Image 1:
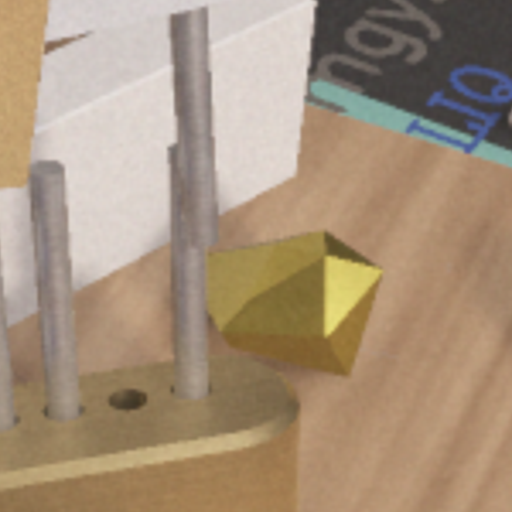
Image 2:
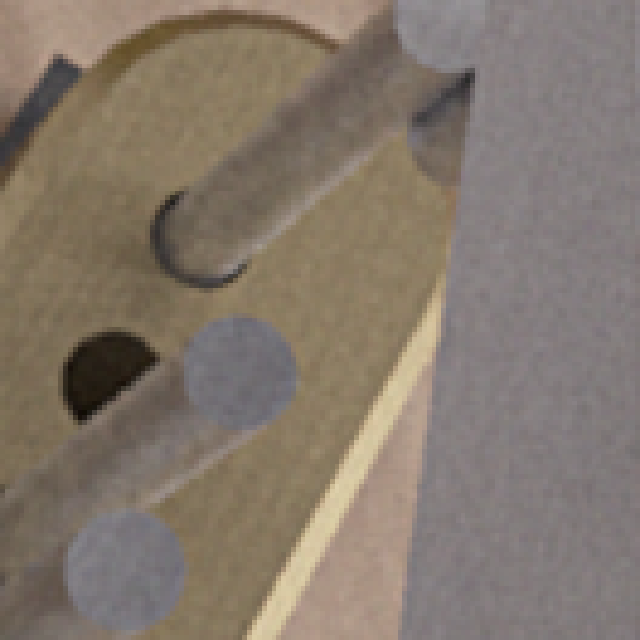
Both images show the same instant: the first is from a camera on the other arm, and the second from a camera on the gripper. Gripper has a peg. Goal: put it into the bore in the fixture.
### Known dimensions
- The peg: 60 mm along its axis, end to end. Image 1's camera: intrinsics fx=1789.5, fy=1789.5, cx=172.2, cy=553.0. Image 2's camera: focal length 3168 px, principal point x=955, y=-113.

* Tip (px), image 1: x=201, y=238
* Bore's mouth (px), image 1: x=127, y=399
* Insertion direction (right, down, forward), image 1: [0.02, 0.80, 0.61]
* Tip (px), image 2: x=455, y=139
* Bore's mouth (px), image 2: x=114, y=383
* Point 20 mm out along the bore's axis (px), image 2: x=221, y=295
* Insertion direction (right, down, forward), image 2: [-0.48, 0.35, 0.80]
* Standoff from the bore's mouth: 28 mm
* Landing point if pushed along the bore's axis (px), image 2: x=283, y=277
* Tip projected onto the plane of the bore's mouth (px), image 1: x=203, y=406
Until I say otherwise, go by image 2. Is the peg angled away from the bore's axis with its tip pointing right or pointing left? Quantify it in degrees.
Can't tell exactly from this view: somewhere between 12° left and 16° right. I'd look again from closer, or from another side.
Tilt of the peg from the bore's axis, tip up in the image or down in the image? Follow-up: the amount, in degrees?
Can't tell exactly from this view: somewhere between 19° up and 9° down. I'd look again from closer, or from another side.
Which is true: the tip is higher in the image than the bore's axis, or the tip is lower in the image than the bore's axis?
Higher
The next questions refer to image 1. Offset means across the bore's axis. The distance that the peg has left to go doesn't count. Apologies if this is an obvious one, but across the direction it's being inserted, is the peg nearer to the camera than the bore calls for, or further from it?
nearer
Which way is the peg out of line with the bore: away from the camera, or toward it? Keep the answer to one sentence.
It is out of line toward the camera.
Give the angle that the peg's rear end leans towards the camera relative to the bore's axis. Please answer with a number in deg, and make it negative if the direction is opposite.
1
